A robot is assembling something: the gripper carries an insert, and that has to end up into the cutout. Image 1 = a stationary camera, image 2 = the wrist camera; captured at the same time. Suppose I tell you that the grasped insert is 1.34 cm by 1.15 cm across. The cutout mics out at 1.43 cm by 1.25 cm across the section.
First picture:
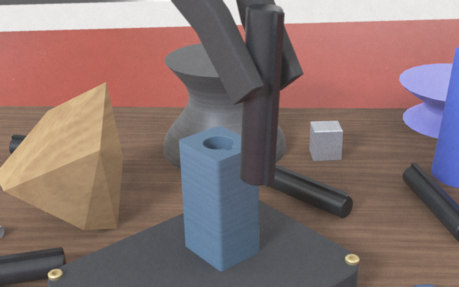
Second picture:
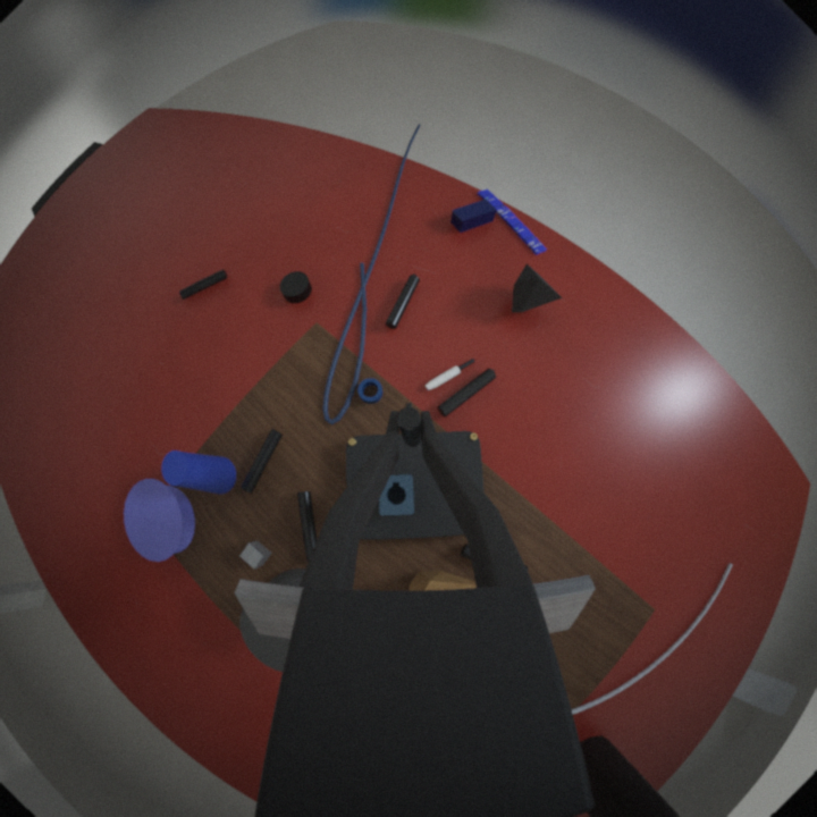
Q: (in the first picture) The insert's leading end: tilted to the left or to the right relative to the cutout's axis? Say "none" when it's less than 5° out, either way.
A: none
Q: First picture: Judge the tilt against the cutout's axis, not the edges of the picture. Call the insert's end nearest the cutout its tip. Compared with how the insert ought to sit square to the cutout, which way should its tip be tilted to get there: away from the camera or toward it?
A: Away from the camera
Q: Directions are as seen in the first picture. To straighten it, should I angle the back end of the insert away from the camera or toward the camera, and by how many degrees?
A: Toward the camera, 2 degrees
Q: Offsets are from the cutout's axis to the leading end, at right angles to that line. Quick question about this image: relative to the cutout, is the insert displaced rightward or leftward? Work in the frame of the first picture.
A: It's displaced rightward.
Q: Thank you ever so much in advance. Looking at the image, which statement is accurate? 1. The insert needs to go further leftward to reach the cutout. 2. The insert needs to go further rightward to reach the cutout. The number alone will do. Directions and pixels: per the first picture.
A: 1
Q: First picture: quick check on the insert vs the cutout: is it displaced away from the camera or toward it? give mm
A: toward the camera, 35.3 mm
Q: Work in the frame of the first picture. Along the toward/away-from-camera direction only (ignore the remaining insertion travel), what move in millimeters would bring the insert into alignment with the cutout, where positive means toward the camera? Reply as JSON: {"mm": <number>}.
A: {"mm": -35.3}
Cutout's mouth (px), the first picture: (218,142)
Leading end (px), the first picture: (256,178)
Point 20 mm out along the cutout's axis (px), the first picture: (217,95)
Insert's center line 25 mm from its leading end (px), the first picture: (259,110)
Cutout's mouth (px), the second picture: (396,495)
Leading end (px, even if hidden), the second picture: (412,438)
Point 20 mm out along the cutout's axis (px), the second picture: (395,495)
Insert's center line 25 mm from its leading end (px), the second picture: (411,431)
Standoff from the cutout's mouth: 2.6 mm
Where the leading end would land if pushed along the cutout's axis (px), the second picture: (412,439)
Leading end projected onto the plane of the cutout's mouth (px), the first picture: (256,185)
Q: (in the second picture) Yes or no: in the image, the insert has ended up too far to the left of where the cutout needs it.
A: No
